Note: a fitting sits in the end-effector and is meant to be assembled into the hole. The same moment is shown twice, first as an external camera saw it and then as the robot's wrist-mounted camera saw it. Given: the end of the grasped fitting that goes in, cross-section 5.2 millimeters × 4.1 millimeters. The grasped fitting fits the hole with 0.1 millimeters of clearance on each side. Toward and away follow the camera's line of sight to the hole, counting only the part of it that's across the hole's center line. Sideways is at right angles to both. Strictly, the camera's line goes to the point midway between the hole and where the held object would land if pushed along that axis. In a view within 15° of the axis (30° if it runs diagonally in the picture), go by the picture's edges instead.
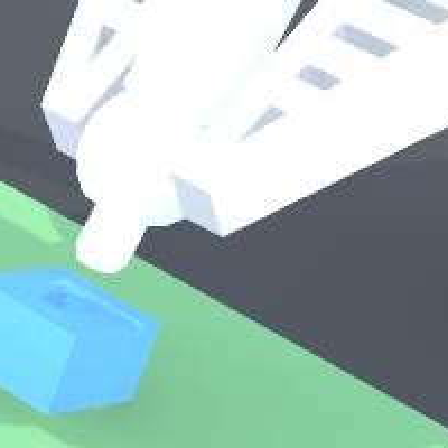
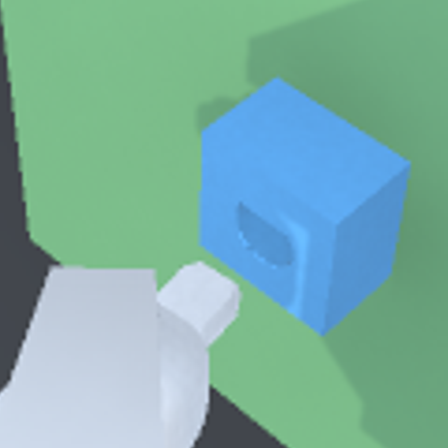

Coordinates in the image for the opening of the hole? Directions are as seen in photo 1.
(67,299)
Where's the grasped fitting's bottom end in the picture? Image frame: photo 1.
(95,262)
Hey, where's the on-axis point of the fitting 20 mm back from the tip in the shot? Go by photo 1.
(201,61)
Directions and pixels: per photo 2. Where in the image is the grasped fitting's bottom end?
(218,281)
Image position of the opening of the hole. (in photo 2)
(263,235)
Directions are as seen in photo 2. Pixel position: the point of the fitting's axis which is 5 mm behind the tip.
(174,329)
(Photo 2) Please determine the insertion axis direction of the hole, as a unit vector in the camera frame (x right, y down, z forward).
[0.69, -0.51, 0.51]
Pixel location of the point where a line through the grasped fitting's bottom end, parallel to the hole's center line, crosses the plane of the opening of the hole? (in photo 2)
(260,247)
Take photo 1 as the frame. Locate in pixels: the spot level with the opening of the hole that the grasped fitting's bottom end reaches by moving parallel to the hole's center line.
(78,306)
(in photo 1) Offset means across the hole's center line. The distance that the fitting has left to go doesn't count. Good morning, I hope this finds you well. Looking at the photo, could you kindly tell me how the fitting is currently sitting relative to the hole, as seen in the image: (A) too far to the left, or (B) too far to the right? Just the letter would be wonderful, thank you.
B
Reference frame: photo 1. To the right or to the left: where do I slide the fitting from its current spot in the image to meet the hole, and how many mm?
To the left, 1.1 mm
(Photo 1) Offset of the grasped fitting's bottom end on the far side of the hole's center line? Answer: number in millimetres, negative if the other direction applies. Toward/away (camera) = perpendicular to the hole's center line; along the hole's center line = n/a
-0.9
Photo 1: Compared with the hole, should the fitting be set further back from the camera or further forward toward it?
Further back
